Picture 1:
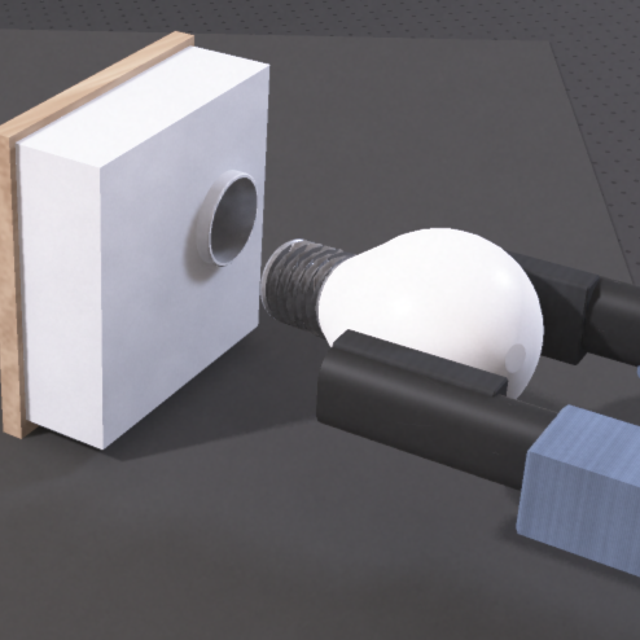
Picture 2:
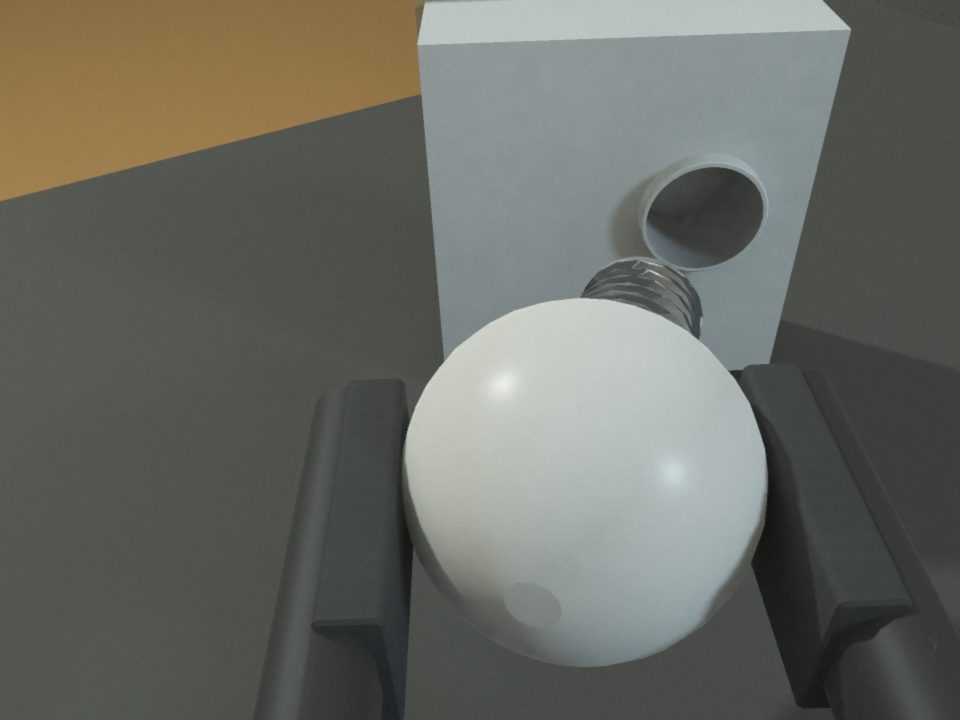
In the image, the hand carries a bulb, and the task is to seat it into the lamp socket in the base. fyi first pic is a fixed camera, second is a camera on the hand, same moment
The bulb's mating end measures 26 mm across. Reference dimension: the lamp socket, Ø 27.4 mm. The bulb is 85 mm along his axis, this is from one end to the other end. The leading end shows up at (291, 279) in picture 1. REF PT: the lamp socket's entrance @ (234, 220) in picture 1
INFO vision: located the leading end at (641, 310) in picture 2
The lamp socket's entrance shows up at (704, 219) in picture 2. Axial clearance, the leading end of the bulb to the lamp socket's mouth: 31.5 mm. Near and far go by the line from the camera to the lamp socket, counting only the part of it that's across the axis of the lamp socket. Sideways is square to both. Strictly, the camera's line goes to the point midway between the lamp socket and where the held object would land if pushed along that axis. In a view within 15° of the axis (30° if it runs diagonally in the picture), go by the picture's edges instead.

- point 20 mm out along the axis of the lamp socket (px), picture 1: (290, 237)
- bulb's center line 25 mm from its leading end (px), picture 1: (350, 300)
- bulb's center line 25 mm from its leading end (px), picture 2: (619, 369)
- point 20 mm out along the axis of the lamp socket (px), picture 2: (722, 267)
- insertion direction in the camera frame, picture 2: [0.01, -0.64, 0.77]
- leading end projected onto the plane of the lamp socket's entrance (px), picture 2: (622, 231)
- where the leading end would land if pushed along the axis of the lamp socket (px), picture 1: (200, 251)
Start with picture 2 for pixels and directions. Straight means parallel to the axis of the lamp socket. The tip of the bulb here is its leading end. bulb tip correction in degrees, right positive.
-13.4
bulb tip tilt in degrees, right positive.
13.4
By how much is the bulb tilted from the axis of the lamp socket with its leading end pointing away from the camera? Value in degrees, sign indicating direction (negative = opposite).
+15.5
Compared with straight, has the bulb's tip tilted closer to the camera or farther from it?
Farther from the camera.
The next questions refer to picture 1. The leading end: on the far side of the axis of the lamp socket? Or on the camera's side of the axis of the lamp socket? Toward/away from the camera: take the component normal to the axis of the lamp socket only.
camera's side
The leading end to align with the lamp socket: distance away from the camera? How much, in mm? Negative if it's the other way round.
+15.0
